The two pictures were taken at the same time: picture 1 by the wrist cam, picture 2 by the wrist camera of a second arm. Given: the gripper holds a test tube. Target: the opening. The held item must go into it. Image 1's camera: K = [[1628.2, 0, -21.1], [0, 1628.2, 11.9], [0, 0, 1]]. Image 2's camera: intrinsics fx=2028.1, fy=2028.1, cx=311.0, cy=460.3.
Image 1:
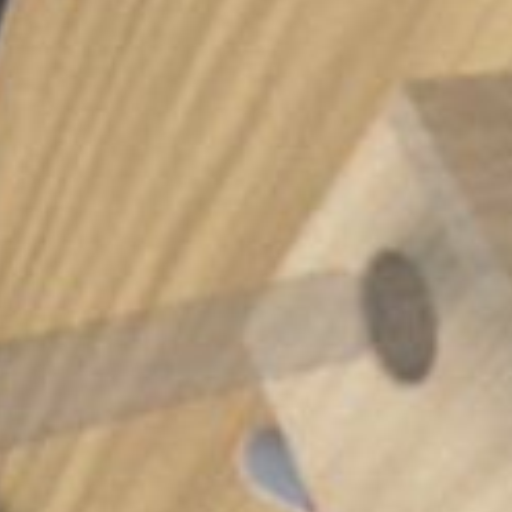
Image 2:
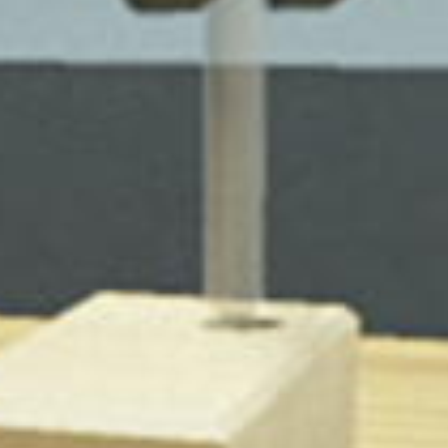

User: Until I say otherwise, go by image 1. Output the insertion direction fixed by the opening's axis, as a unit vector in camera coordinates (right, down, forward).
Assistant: [0.94, -0.06, 0.34]

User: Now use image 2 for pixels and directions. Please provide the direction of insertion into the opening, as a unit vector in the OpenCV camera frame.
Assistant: [-0.01, 0.96, 0.27]

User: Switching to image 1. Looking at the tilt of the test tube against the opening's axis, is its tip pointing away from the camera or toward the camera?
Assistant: Away

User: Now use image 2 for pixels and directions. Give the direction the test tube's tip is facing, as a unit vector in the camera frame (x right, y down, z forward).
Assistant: [-0.02, 0.93, 0.38]

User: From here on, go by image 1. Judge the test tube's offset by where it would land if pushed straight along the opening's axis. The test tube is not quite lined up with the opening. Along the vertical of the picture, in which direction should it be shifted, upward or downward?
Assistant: Downward

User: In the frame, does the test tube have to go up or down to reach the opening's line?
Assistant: It has to go down in the frame.

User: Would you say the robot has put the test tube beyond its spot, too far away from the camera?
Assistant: Yes

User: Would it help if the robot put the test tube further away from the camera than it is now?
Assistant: No

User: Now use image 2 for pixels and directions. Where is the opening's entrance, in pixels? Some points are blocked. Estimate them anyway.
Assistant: (240, 322)

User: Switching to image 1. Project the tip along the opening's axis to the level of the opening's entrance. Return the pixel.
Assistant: (376, 306)

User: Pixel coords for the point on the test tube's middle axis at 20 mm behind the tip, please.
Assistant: (185, 351)

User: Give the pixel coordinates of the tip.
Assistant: (373, 306)

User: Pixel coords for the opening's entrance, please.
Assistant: (395, 318)

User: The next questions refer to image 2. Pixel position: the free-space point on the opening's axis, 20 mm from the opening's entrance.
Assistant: (240, 181)

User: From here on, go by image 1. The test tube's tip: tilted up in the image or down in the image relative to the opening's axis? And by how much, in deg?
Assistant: 4° up

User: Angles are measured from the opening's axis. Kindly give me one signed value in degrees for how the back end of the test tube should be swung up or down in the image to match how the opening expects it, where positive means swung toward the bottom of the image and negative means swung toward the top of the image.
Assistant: -4°

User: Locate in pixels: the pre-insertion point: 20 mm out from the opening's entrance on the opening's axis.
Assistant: (191, 348)

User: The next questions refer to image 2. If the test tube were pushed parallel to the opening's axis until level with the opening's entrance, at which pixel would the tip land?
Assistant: (233, 318)

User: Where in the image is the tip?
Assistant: (233, 317)

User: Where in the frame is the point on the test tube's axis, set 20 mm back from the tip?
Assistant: (234, 180)
